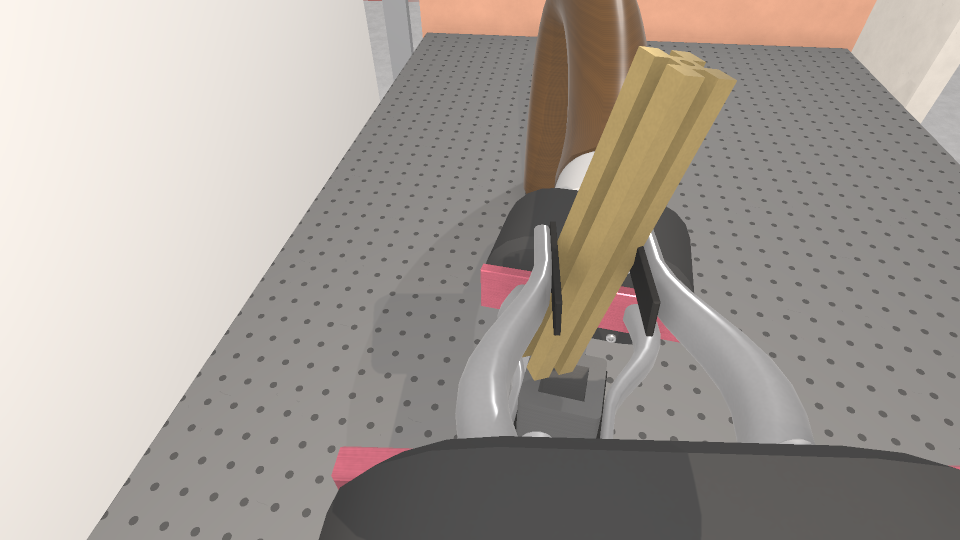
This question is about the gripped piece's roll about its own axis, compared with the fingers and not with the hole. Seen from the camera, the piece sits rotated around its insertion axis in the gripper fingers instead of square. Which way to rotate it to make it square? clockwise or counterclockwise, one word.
clockwise
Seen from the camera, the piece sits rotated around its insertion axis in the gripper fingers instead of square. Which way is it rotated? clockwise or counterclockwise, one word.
counterclockwise
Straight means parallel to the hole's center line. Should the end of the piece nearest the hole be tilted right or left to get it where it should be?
right
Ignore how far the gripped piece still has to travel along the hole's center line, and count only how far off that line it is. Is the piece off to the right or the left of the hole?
It's off to the left.
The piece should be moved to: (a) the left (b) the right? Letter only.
b
